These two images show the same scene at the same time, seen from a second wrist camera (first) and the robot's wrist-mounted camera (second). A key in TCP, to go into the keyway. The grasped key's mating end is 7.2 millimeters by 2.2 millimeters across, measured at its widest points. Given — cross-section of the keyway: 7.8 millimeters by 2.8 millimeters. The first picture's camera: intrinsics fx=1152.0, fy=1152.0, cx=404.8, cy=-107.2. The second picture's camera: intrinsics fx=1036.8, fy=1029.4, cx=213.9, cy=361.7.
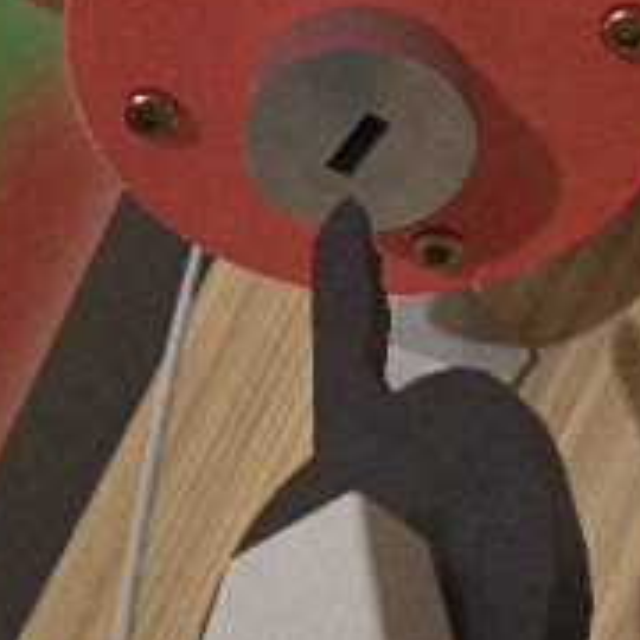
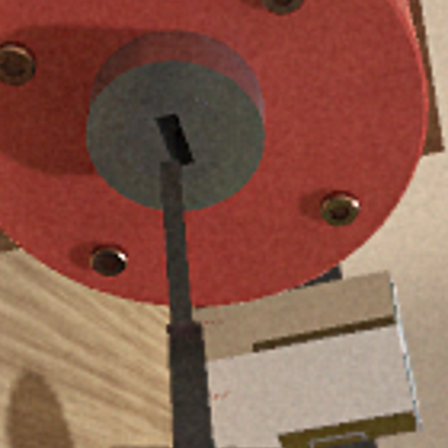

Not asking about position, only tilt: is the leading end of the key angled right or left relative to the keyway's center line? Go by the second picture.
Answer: left

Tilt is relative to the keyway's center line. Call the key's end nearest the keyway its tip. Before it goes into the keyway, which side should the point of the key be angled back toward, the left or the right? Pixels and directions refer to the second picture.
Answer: It should be angled back toward the right.

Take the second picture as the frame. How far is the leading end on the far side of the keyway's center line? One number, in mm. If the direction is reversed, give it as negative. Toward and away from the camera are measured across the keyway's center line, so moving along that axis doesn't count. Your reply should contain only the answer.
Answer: -1

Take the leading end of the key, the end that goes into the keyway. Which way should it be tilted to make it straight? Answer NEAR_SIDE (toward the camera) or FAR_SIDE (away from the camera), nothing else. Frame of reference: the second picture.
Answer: FAR_SIDE

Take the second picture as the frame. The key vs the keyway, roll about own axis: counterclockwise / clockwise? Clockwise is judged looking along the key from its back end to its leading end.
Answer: clockwise

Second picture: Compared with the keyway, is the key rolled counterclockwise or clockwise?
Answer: clockwise
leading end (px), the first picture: (348, 209)
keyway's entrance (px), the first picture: (358, 144)
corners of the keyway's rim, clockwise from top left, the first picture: (367, 111), (392, 123), (349, 177), (324, 165)
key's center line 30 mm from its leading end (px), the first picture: (366, 465)
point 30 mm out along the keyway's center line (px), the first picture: (348, 416)
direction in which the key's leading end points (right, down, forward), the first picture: [-0.08, -0.30, 0.95]
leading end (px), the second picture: (169, 167)
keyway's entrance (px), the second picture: (175, 140)
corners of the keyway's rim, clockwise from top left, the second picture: (154, 118), (176, 112), (195, 162), (174, 167)
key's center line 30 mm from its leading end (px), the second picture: (185, 376)
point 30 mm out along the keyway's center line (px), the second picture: (166, 303)
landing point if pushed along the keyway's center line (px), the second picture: (171, 132)
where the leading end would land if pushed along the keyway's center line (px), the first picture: (351, 154)

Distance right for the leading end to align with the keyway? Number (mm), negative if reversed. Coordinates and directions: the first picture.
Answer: 1

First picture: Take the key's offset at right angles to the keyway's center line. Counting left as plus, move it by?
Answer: -1 mm
